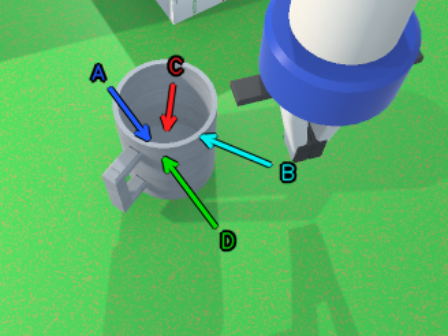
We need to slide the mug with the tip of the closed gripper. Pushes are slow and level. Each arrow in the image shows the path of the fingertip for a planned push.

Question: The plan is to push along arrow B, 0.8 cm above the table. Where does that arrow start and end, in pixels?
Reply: From (269, 164) to (202, 136)

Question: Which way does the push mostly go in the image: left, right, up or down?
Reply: left

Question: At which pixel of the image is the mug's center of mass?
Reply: (163, 143)

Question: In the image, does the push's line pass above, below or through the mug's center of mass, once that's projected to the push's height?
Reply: Above it

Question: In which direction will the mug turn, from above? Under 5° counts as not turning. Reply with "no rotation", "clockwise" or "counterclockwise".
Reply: counterclockwise
